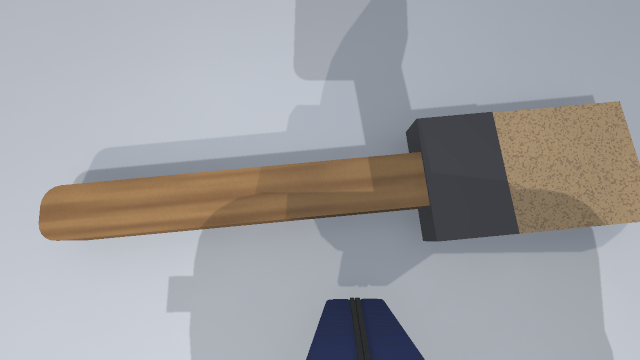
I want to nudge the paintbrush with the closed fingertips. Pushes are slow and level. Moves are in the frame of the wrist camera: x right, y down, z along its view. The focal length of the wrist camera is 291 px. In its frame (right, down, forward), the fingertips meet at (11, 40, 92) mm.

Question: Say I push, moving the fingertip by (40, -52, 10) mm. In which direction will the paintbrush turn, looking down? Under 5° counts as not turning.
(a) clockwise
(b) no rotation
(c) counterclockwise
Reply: c
